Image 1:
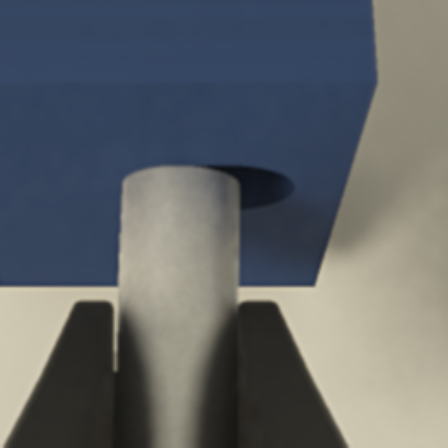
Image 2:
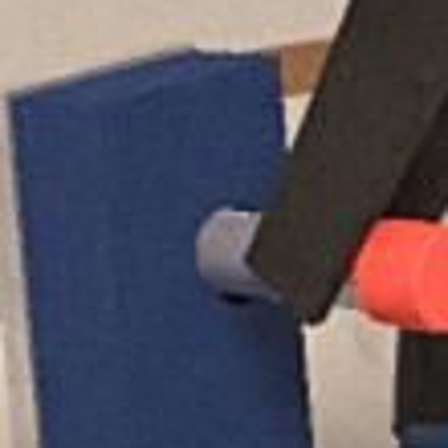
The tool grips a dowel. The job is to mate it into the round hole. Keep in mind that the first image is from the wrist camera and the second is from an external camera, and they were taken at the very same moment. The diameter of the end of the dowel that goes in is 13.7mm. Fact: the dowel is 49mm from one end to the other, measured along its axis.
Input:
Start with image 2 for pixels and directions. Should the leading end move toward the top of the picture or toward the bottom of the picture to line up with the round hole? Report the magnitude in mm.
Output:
Down, 0.5 mm
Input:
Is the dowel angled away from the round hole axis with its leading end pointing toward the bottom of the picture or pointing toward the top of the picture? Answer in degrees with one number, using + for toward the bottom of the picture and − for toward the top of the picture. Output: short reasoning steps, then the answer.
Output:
Leading end at (223, 250)
30 mm back along its center line: (359, 268)
If it were straight, that would be at (362, 267)
The difference has a component of 1.2 px toward the bottom of the picture
At about 6.18 px/mm, that's 1.2 / 6.18 = 0.2 mm
Its back end leans asin(0.2 / 30) = 0° that way
=> 0
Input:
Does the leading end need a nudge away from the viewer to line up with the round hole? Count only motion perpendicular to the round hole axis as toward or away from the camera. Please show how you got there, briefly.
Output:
Image 2: leading end at (223, 250), round hole at (242, 255)
Image 1: leading end at (181, 186), round hole at (223, 188)
Let g be the gap along the axis, d the offset away from image 2's camera, and s the offset downward in image 2
s ≈ -0.5 mm
In image 2 it looks -3.2 mm out along the axis: 0.76 g + 0.65 d = -3.2
In image 1 it looks -4.9 mm across the axis (right is positive): 0.95 d - 0.32 s = -4.9
Solving: g = 0.3 mm, d = -5.3 mm
=> Yes
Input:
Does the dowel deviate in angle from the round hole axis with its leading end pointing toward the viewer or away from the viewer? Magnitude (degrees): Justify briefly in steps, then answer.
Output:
If it were straight, the dowel would be seen about 49° from end-on
It's seen about 48° from end-on
Its back end leans 49 - 48 = 1° toward the viewer, so its leading end points away from the viewer
=> Away, 1 degree
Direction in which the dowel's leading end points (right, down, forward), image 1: [0.03, -0.91, 0.42]
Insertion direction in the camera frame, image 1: [0.00, -0.91, 0.42]
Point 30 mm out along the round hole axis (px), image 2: (380, 272)
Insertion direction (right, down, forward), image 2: [-0.71, 0.02, 0.71]
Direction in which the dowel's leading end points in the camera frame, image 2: [-0.69, 0.02, 0.72]
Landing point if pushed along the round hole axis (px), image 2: (222, 250)
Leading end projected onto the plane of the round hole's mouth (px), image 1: (181, 183)
